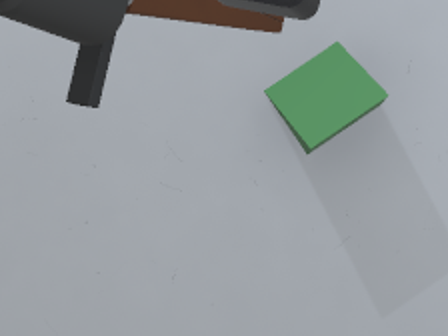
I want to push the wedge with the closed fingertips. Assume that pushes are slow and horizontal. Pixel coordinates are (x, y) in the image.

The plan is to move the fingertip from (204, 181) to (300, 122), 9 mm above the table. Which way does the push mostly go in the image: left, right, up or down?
right

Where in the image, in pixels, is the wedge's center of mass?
(330, 104)

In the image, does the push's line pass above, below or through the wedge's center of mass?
Through it

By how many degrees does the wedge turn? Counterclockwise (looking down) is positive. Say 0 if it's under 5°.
0
